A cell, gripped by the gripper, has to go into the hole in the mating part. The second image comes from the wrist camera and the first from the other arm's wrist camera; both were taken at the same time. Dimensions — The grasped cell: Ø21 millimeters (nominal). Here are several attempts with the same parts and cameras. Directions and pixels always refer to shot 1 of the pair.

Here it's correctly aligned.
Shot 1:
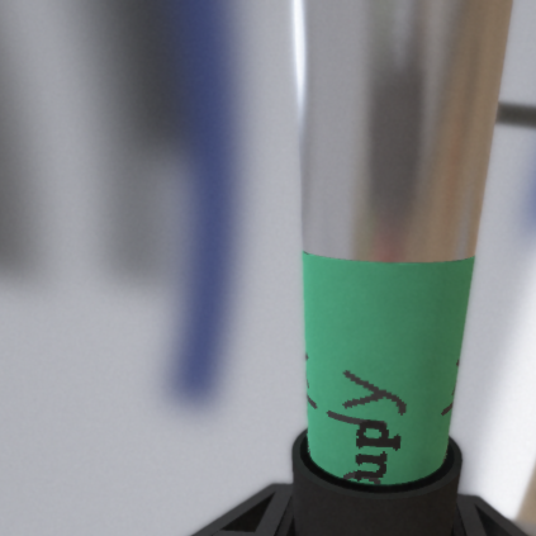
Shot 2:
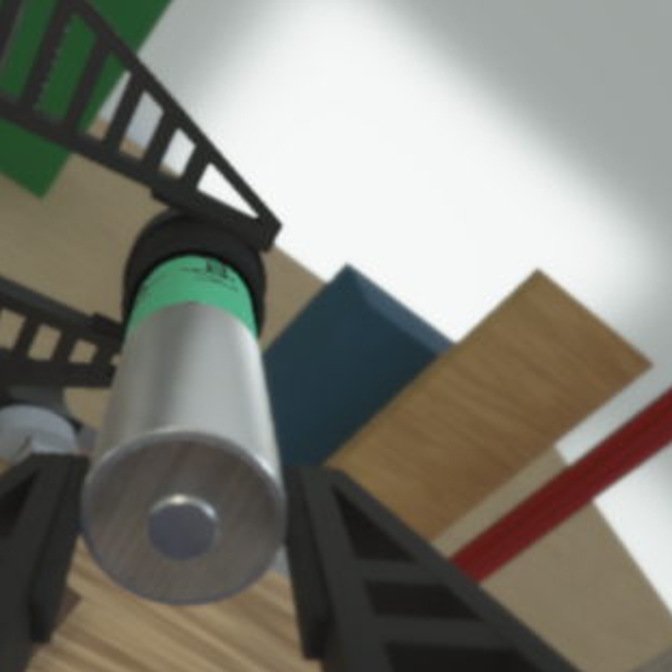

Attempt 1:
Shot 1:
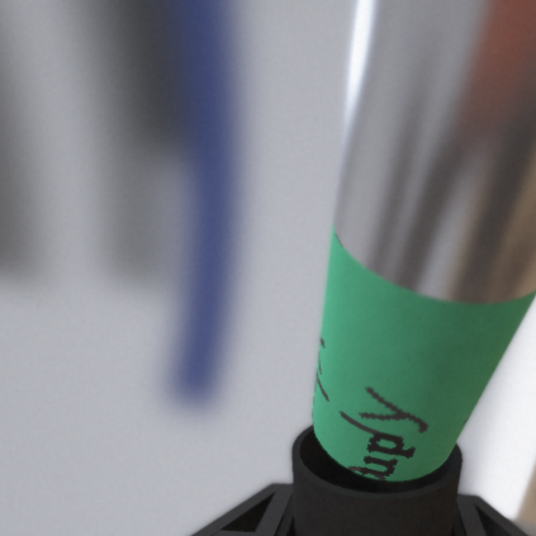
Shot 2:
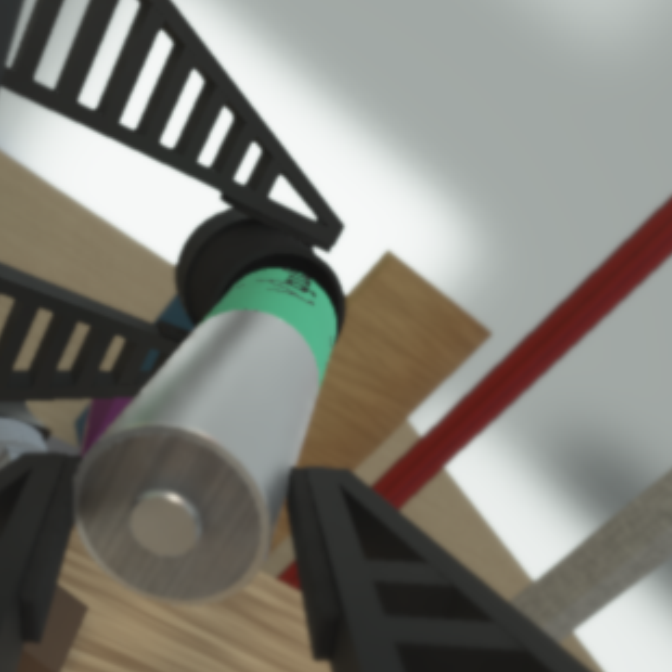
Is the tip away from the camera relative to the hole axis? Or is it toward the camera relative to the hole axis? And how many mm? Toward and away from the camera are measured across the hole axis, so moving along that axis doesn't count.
toward, 1.6 mm
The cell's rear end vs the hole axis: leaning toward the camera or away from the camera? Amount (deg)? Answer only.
toward, 23 degrees
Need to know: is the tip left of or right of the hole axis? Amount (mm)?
right, 0.8 mm

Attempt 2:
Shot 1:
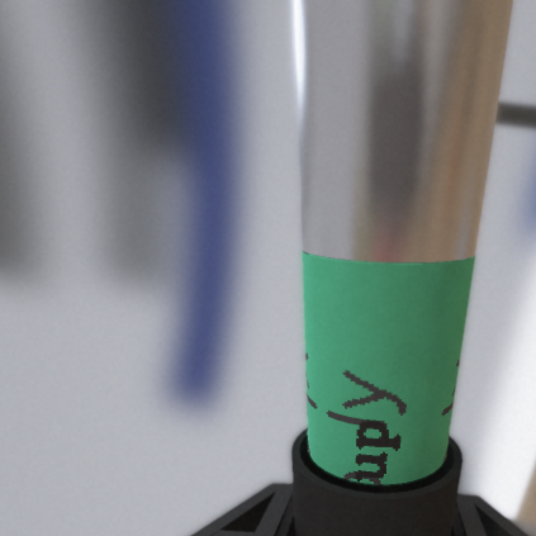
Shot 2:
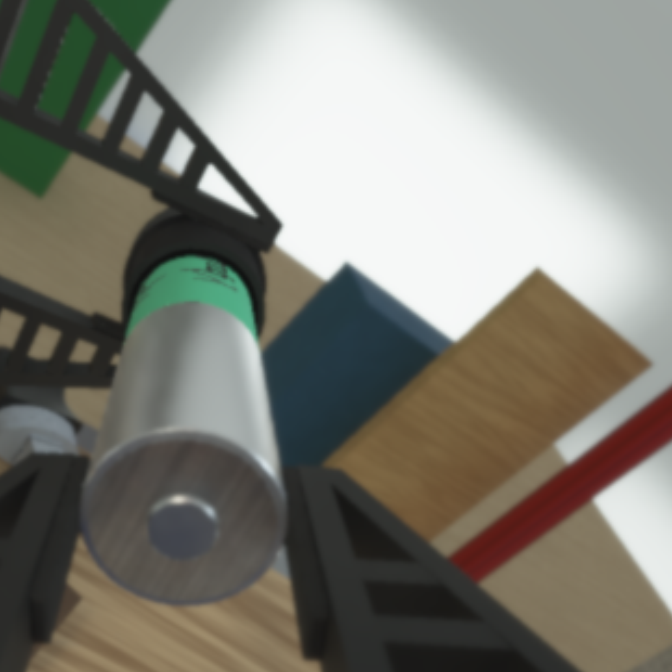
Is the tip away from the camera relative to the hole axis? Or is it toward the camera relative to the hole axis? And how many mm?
0.0 mm
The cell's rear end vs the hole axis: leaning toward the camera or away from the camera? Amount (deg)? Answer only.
0 degrees
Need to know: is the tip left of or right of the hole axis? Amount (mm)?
0.0 mm
